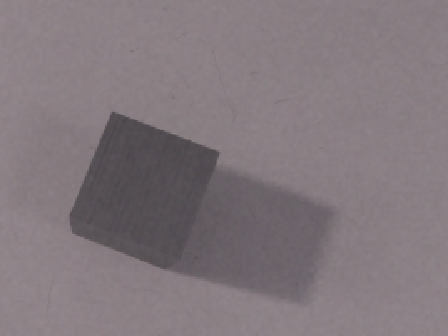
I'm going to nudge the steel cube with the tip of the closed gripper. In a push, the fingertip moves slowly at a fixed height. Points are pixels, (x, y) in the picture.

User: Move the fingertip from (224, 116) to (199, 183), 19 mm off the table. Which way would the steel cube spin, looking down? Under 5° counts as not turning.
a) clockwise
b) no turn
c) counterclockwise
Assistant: a
